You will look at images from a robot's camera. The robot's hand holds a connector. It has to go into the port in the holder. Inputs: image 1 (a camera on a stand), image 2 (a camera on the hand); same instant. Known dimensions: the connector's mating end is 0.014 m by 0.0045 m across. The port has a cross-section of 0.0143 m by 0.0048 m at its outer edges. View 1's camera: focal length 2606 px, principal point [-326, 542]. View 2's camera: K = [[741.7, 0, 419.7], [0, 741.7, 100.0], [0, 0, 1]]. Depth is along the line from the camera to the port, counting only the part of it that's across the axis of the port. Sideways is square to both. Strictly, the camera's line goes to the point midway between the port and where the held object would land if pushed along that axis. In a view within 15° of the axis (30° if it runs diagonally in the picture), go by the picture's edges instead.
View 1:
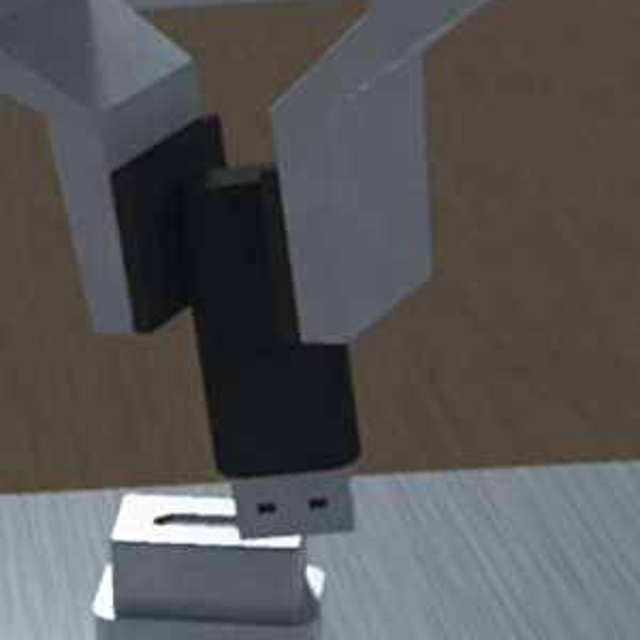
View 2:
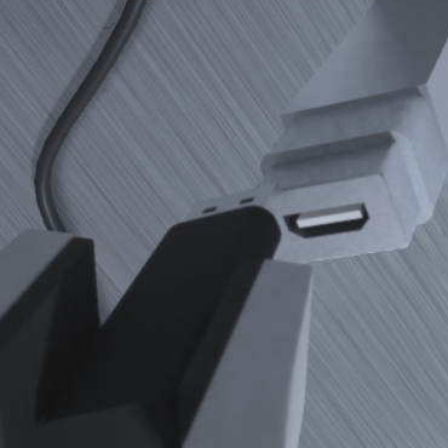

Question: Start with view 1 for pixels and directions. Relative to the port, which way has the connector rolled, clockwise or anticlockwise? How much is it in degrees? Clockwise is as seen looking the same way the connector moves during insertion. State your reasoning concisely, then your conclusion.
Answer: Across its leading end, its midline runs from [240, 535] to [356, 525]
Matched to the port, that would run from [240, 534] to [356, 525]
So it's rolled about 0°
Final answer: 0°

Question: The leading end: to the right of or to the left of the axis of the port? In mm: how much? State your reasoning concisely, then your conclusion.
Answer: Leading end at [298, 530], port at [209, 520]
Gap along the axis ≈ 2.5 mm
Pushed straight in, it lands at [297, 548]
Its miss has a component of 88.4 px to the right
Scale that way ≈ 8.17 px/mm
Offset = 88.4 / 8.17 = 10.8 mm
Final answer: right, 10.8 mm

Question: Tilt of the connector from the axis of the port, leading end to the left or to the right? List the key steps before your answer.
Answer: Leading end at [298, 530]
30 mm back along its center line: [265, 301]
If it were straight, that would be at [302, 299]
The difference has a component of 36.7 px to the left
At about 8.65 px/mm, that's 36.7 / 8.65 = 4.2 mm
Its tail end leans asin(4.2 / 30) = 8° that way, so its leading end points to the right
Final answer: right

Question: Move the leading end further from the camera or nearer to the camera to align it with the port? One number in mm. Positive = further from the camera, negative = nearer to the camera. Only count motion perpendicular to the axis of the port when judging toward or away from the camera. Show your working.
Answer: View 1: leading end at [298, 530], port at [209, 520]
View 2: leading end at [241, 203], port at [327, 222]
Let g be the gap along the axis, d the offset away from view 1's camera, and s the offset to the right in view 1
s ≈ 10.8 mm
In view 1 it looks -1.1 mm out along the axis: 0.91 g + 0.41 d - 0.01 s = -1.1
In view 2 it looks -13.2 mm across the axis (right is positive): 0.75 d - 0.66 s = -13.2
Solving: g = 2.6 mm, d = -8.1 mm
Final answer: 8.1
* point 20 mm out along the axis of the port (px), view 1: [210, 373]
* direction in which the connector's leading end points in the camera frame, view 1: [0.22, 0.90, 0.37]
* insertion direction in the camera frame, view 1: [0.08, 0.91, 0.41]
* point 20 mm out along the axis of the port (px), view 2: [282, 304]
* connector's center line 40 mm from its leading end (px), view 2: [136, 393]
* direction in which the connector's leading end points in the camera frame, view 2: [0.06, -0.38, 0.92]
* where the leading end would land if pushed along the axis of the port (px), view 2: [248, 195]
